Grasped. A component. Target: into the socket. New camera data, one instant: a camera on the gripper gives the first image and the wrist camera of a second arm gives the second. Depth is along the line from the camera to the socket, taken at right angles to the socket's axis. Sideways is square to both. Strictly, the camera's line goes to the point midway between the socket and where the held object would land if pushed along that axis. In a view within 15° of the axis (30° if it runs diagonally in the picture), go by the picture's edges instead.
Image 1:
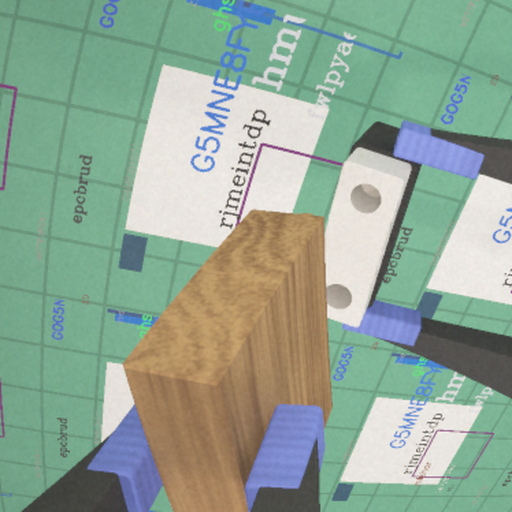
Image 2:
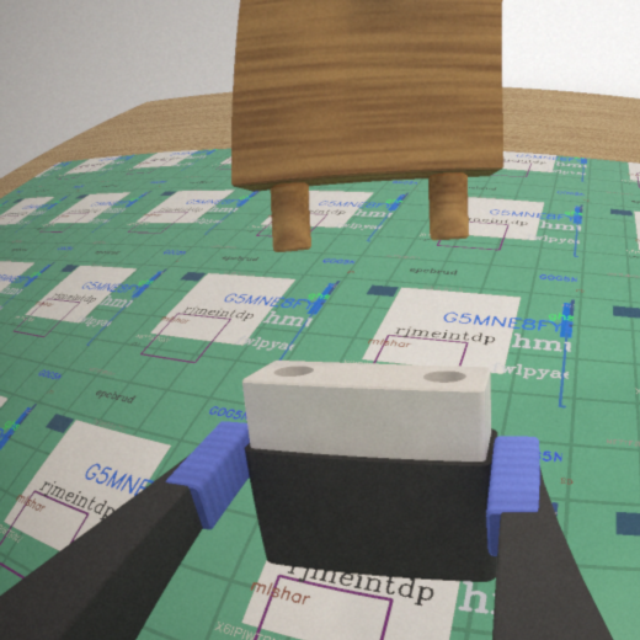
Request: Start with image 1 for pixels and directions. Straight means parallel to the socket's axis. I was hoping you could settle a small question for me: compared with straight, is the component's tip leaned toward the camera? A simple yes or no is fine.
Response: Yes
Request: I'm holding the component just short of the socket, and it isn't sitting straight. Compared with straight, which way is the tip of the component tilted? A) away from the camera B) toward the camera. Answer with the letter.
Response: B
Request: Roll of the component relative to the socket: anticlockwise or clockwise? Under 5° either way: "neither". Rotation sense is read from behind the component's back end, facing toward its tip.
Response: Anticlockwise
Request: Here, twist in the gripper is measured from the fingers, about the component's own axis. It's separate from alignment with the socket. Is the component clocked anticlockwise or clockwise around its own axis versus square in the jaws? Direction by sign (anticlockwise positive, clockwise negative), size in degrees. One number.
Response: -1
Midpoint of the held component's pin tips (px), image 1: (311, 286)
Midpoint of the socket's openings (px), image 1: (351, 249)
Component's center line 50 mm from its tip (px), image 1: (240, 418)
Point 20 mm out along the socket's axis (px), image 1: (333, 280)
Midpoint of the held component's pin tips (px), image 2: (370, 244)
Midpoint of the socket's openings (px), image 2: (366, 374)
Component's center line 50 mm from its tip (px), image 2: (370, 17)
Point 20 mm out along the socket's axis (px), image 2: (363, 278)
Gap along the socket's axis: 26.7 mm
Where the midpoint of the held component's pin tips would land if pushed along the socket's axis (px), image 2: (373, 368)
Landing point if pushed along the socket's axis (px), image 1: (337, 244)
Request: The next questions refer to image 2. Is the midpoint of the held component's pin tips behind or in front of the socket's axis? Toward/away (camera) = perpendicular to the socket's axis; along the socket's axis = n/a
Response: Behind
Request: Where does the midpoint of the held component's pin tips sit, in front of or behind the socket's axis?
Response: Behind
